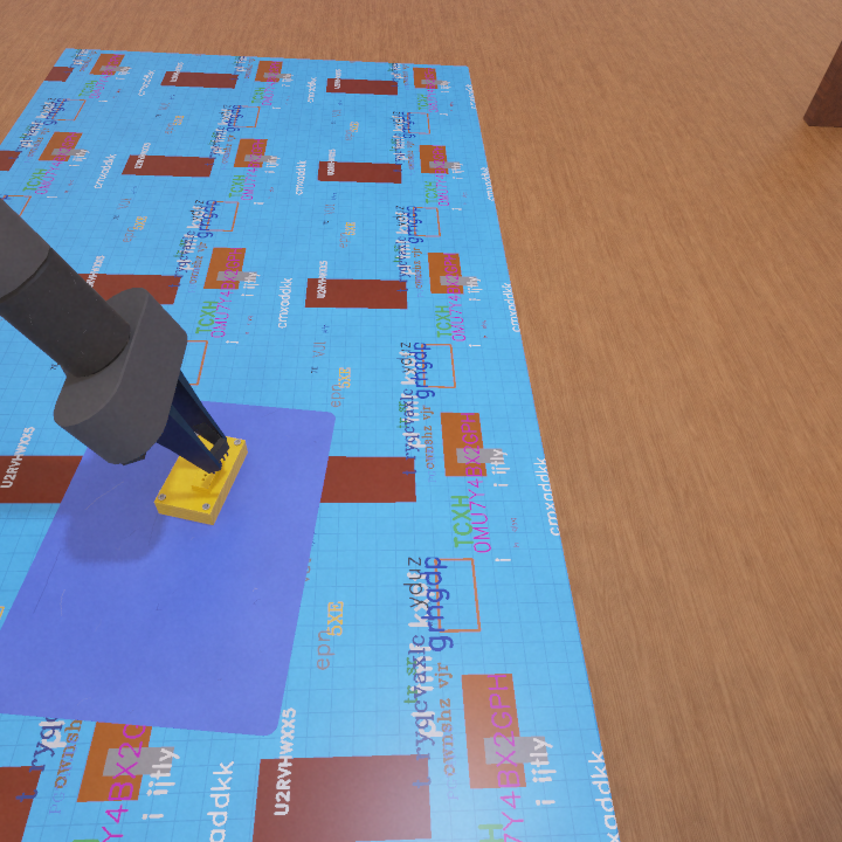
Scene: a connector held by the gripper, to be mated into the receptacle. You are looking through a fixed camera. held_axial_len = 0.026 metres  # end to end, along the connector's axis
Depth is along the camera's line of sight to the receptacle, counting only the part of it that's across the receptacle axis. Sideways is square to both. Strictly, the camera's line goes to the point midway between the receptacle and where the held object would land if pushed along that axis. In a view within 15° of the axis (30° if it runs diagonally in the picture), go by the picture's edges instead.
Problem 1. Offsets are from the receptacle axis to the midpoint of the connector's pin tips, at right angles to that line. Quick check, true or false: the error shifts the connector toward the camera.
True

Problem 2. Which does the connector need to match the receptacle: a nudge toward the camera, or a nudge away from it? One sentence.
It needs a nudge away from the camera.

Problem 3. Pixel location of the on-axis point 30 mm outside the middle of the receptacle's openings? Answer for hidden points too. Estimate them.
[201, 450]

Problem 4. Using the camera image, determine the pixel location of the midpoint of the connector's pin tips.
[221, 464]

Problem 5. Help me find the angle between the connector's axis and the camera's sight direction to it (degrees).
32

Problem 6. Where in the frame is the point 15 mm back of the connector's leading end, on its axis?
[217, 455]

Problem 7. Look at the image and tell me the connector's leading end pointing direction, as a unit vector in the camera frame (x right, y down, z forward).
[-0.02, 0.54, 0.84]

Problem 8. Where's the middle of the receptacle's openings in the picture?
[207, 470]

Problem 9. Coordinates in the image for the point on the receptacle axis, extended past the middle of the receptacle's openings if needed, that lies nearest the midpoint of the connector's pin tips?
[204, 460]

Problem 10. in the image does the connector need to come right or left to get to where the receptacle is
left

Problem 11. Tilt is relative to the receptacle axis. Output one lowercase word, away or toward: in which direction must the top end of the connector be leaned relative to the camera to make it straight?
away

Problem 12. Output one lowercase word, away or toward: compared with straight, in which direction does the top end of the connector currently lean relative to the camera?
toward

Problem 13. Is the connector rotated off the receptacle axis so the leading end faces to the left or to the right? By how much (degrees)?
5° right

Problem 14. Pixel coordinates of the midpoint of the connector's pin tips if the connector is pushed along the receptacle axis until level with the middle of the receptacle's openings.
[223, 474]

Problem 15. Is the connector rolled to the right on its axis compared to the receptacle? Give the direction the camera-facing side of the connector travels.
no

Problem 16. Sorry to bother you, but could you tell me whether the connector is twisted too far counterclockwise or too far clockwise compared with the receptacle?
Clockwise

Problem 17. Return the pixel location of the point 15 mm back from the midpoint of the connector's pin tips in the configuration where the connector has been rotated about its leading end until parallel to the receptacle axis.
[218, 454]

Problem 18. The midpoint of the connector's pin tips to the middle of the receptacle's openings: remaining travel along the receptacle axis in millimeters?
16 mm

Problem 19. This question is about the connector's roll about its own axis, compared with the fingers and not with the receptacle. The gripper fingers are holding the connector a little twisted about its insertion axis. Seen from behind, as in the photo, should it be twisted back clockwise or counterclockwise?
Counterclockwise
